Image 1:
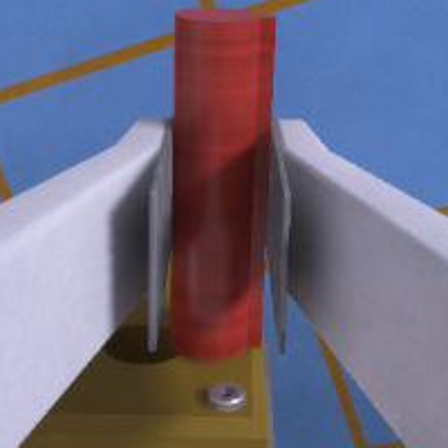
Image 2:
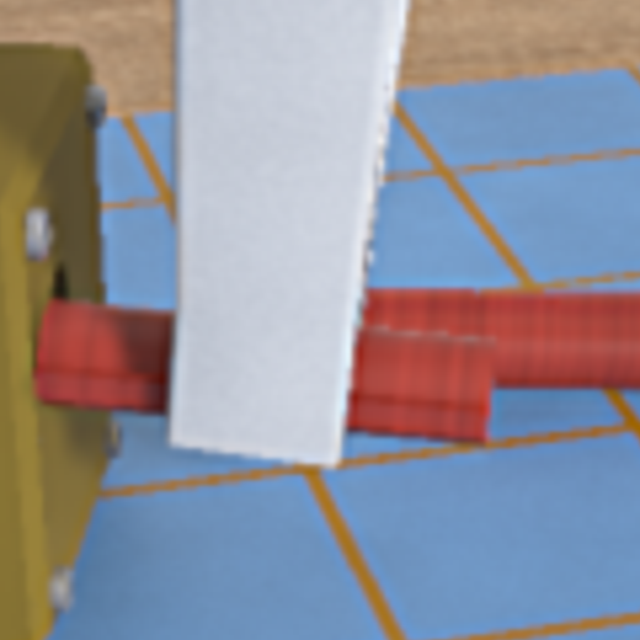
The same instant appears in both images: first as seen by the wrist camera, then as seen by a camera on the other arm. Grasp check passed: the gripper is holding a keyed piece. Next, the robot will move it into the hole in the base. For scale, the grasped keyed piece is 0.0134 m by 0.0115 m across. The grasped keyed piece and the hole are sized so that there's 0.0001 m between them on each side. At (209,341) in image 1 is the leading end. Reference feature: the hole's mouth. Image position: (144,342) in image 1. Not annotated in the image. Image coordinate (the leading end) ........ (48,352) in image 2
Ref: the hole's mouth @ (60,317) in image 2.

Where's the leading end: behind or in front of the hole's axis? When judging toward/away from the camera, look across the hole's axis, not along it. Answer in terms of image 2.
In front

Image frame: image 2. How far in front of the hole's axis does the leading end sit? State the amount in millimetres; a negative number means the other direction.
8.6

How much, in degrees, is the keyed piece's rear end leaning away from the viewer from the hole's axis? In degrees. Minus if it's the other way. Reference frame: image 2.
1

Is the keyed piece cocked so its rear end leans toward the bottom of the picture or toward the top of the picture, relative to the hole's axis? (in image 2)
Down

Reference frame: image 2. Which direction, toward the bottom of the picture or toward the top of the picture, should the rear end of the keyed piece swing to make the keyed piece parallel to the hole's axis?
Up

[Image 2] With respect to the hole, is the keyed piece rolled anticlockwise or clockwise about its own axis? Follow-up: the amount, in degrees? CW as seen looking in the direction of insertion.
0°
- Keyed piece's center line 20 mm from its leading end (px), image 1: (212,213)
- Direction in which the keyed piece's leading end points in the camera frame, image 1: [-0.03, 0.95, 0.32]
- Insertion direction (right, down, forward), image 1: [-0.02, 0.93, 0.37]
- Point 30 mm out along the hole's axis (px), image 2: (328,327)
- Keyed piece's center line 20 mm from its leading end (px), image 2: (231,369)
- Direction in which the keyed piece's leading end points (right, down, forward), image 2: [-0.99, -0.10, 0.06]
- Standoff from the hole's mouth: 0.4 mm
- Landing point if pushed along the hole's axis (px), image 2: (44,352)
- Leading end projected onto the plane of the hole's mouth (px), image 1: (208,344)
